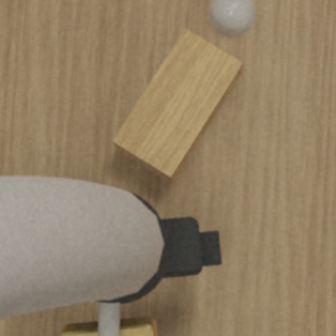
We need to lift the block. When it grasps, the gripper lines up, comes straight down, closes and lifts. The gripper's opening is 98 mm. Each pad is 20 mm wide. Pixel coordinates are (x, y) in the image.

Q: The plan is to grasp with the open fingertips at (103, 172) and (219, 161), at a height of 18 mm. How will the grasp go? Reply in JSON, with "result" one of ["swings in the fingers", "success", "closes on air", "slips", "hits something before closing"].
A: {"result": "slips"}
